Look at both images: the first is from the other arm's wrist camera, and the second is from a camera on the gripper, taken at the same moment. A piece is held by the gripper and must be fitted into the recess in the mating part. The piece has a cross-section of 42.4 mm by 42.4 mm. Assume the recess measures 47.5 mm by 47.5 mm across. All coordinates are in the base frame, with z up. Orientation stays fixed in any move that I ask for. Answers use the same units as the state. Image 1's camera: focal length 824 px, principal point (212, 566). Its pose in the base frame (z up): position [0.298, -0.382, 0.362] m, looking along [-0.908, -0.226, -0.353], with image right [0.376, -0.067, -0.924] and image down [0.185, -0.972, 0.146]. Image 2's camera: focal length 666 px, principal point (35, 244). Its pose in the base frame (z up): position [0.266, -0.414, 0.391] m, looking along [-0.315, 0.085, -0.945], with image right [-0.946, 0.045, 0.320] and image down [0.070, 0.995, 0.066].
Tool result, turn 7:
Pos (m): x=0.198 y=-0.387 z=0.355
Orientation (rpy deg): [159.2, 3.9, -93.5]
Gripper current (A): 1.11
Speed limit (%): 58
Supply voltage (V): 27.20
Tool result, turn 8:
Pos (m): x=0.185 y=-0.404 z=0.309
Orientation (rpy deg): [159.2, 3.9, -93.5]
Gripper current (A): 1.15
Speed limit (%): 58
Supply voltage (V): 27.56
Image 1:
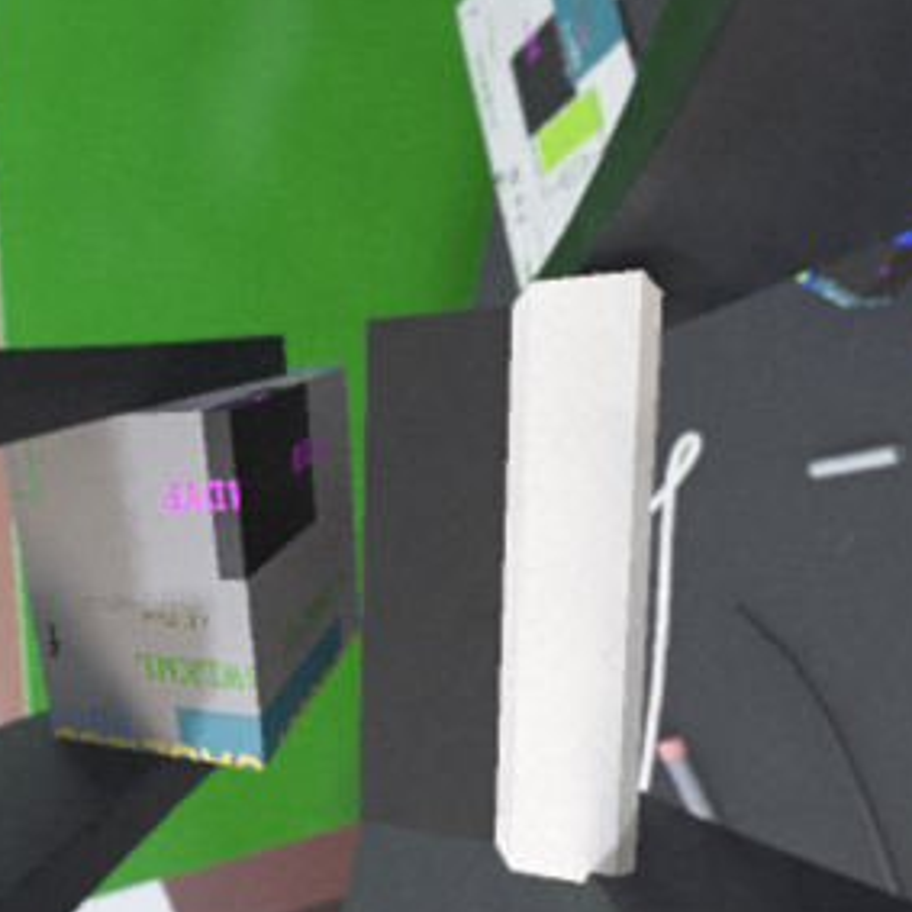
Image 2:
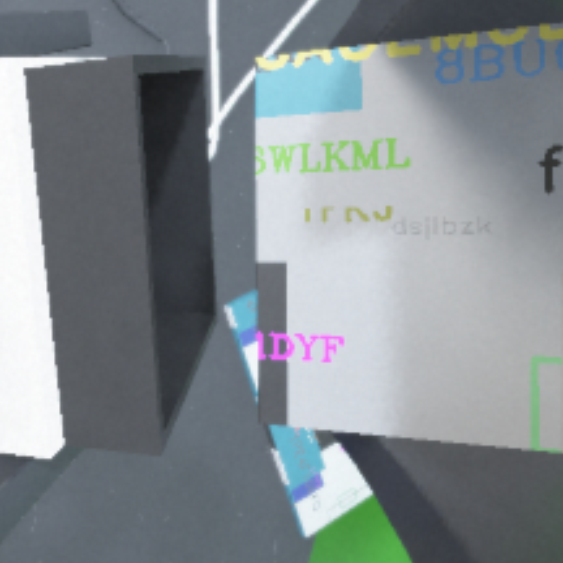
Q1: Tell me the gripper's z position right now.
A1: 0.309
